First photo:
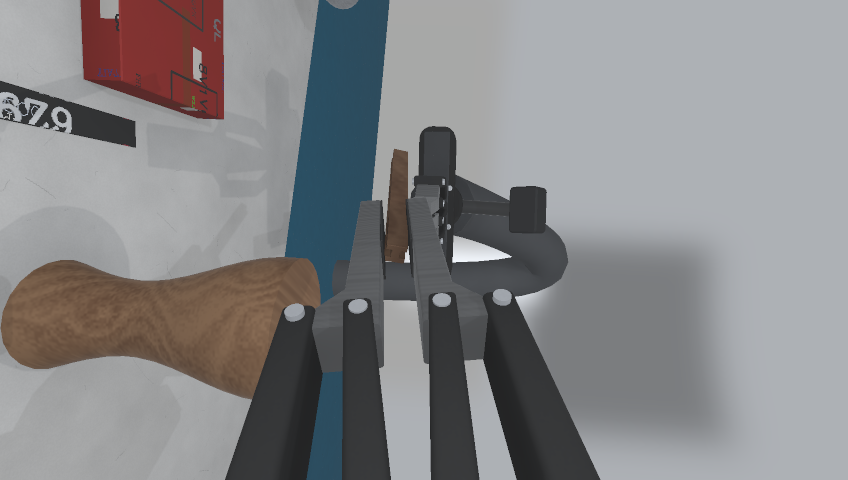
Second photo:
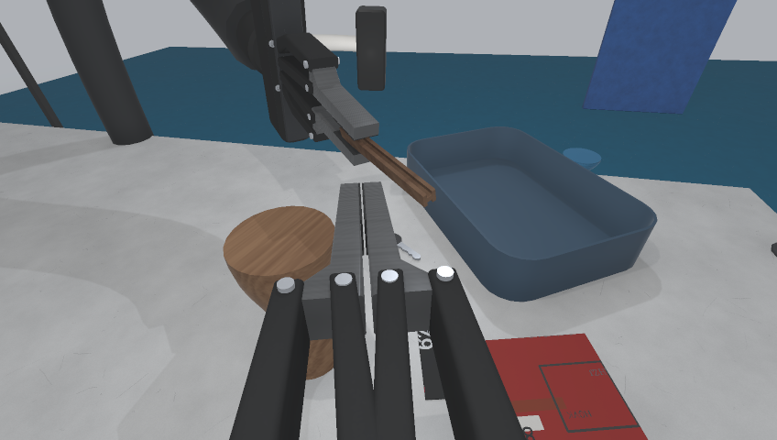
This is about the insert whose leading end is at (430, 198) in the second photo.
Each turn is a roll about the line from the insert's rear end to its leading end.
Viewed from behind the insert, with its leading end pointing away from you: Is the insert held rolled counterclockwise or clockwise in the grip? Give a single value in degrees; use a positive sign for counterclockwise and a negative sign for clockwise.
-14
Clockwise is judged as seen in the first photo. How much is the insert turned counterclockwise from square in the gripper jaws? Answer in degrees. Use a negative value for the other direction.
-14
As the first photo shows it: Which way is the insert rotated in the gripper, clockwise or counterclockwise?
Clockwise
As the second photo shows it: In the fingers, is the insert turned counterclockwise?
Yes
